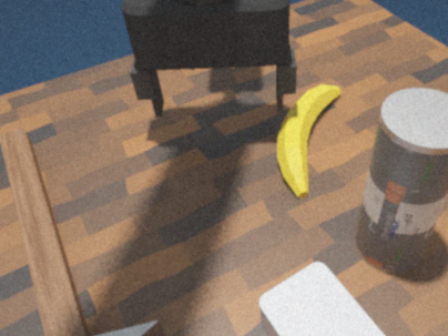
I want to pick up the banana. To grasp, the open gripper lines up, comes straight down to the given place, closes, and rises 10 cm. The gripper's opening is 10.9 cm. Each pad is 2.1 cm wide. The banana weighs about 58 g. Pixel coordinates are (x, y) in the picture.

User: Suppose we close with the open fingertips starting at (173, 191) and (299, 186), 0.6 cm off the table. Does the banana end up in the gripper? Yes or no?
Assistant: No
